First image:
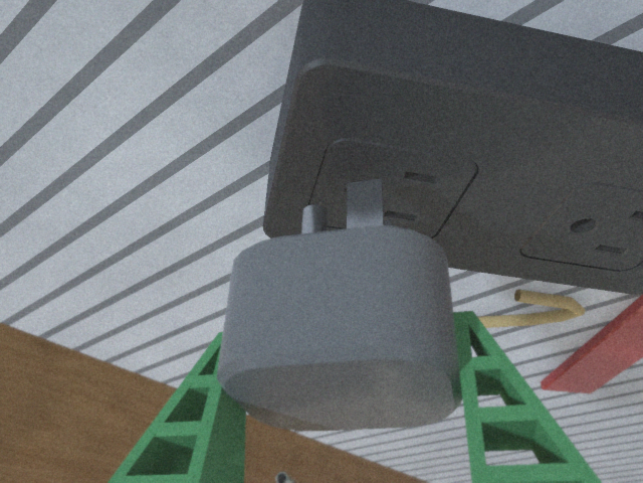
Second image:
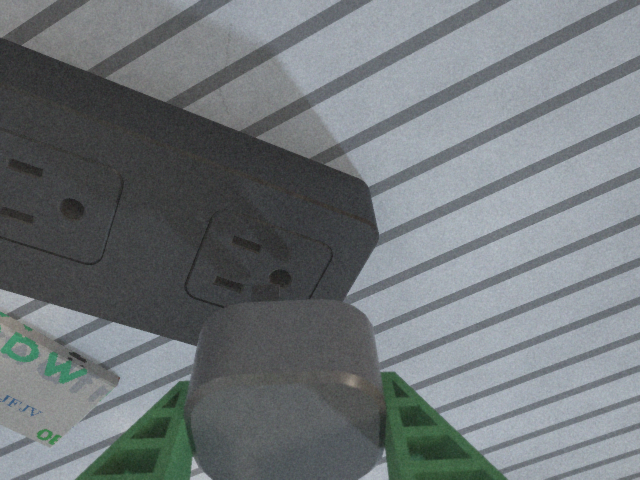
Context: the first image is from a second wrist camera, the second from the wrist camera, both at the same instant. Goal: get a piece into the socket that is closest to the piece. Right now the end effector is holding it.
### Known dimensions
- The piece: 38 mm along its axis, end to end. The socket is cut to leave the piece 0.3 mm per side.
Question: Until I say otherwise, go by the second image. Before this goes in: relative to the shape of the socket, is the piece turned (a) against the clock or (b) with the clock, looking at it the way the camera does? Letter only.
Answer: a
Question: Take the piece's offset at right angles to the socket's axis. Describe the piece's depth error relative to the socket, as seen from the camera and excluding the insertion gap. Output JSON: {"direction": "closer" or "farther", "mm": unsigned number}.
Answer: {"direction": "farther", "mm": 5}
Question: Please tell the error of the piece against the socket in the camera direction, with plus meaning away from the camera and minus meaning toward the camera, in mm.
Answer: +5 mm
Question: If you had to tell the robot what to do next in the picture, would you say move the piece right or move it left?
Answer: I'd say move it left.
